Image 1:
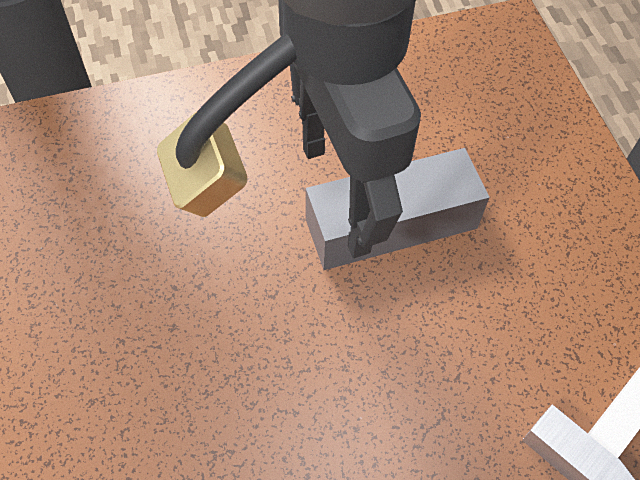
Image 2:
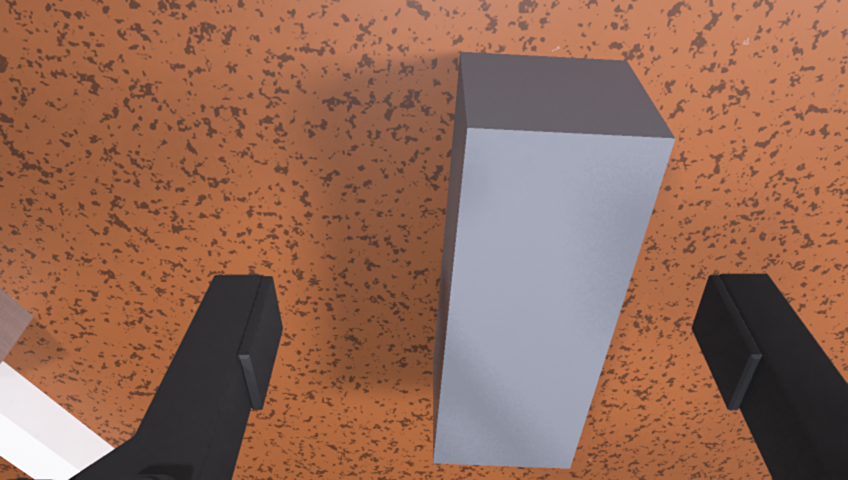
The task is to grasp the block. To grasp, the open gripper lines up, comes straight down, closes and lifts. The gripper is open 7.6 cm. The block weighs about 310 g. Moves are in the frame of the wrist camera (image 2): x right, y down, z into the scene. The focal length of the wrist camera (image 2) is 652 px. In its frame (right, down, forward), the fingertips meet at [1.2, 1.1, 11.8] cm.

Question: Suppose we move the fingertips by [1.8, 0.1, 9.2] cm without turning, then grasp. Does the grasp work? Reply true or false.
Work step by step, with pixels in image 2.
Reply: Open fingertips: [398, 278] and [634, 278]
Their height above the table: 3.0 cm
Way in: clear.
The fingers overlap it by 2.0 cm from their tips.
Width at the pads: 5.0 cm
Once gripped, the pads press on it head-on.
Weight: about 310 g
Center of mass: [520, 281], 0.6 cm horizontally from the middle of where it's gripped
The pads can hold that.
Answer: true

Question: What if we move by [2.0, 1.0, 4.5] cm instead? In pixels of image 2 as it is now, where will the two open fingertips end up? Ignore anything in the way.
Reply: [398, 324] and [702, 324]

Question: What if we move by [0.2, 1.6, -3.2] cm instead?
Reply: [241, 449] and [821, 449]
